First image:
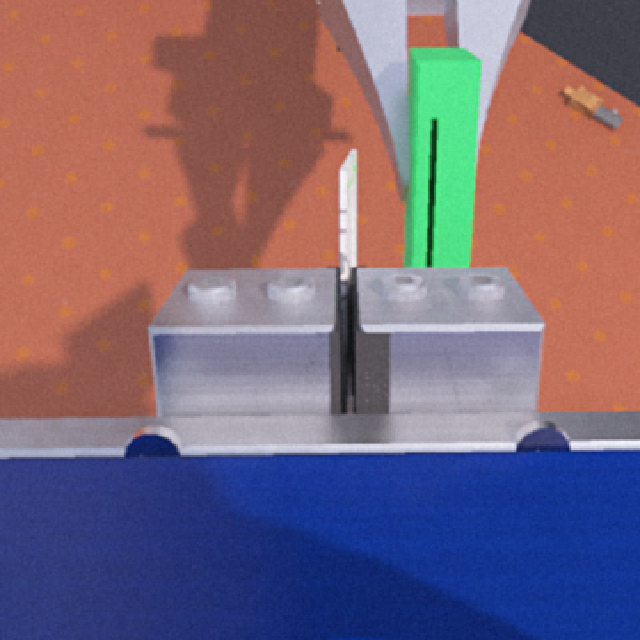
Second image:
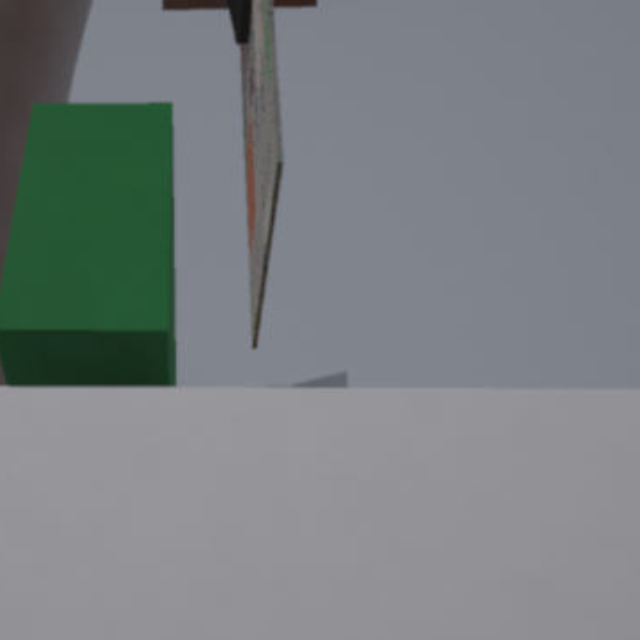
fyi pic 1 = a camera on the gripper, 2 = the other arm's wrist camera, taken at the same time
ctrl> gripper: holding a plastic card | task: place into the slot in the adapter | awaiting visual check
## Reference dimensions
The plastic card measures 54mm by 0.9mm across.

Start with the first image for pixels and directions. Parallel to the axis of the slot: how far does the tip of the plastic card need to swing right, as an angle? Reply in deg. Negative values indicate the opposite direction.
2
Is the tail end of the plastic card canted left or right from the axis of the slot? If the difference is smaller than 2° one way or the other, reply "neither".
neither
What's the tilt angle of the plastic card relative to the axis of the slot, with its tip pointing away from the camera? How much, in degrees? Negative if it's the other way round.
11
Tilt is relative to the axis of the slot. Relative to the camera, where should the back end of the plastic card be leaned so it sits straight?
Away from the camera
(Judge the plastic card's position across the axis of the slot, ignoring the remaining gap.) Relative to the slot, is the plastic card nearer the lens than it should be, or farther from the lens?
Farther
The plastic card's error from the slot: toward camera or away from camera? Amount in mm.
Away from camera, 2.1 mm.
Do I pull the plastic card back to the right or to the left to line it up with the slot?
right
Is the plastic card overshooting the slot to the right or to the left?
left
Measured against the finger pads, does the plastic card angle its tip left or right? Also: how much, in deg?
Right, 2°
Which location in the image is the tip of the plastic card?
(354, 258)
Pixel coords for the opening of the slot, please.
(430, 219)
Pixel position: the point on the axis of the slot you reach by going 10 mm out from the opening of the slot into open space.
(434, 232)
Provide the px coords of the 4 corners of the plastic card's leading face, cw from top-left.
(352, 155), (356, 154), (356, 355), (353, 355)
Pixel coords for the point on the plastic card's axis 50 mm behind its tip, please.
(350, 309)
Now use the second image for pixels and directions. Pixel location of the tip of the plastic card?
(265, 271)
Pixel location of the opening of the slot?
(142, 333)
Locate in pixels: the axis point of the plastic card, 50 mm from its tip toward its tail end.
(254, 58)
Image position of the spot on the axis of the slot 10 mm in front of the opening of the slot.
(144, 287)
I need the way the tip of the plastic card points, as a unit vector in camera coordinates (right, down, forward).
[0.00, 0.90, -0.43]
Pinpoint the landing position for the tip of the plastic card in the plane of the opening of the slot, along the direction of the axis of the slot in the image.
(270, 350)
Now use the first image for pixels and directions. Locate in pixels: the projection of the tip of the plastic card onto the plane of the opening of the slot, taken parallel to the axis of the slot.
(356, 233)
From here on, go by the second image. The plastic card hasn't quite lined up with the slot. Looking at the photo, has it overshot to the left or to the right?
It has overshot to the right.
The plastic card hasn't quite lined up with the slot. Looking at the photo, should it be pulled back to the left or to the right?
It should be pulled back to the left.
